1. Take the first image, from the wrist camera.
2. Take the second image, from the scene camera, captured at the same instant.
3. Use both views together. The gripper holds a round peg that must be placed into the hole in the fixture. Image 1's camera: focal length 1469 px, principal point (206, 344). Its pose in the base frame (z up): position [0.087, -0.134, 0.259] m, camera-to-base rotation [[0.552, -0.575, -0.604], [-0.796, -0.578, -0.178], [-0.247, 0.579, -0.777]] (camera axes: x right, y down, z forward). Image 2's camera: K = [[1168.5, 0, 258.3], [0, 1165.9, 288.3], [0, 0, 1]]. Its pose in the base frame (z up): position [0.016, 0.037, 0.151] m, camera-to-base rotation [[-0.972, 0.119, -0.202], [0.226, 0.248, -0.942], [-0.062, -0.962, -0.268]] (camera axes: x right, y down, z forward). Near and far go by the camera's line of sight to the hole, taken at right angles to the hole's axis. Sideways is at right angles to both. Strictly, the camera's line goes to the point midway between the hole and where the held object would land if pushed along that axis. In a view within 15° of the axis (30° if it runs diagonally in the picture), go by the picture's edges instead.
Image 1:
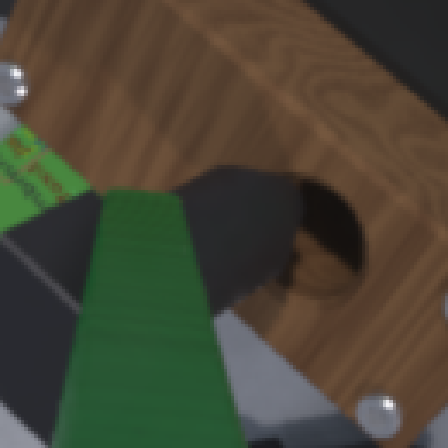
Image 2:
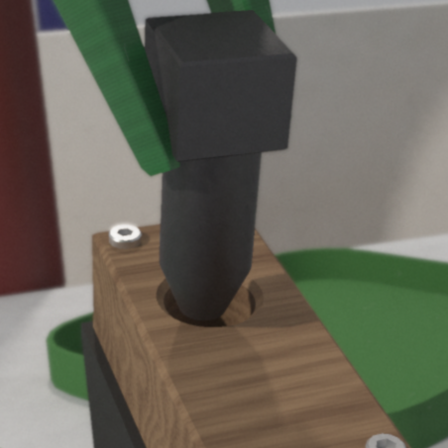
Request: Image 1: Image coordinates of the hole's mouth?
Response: (302, 243)

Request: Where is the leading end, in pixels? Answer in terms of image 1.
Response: (276, 203)

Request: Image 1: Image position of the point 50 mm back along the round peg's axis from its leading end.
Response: (45, 341)

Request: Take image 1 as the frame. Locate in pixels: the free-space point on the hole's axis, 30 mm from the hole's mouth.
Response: (184, 323)

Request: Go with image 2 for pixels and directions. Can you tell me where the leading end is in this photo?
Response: (202, 306)

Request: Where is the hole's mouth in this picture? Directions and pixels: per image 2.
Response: (210, 295)

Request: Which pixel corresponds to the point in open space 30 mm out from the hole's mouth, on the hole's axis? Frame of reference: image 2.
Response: (216, 154)

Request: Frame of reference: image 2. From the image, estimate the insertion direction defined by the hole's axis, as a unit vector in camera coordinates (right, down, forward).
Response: [-0.06, 0.83, 0.56]

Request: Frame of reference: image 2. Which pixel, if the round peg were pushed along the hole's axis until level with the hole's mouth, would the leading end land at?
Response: (202, 315)

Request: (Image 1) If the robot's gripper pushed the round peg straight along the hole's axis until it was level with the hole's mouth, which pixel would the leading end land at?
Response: (283, 199)

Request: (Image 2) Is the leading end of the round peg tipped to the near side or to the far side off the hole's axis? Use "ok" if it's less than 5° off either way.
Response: ok

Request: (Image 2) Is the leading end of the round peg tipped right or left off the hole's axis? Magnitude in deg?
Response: Left, 1°

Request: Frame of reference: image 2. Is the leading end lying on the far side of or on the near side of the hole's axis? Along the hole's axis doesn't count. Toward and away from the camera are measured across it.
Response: Near side

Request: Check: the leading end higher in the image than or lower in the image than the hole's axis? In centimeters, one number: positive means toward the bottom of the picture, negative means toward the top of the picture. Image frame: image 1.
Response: -0.65

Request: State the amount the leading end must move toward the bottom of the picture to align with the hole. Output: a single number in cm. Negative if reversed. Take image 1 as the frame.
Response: 0.65
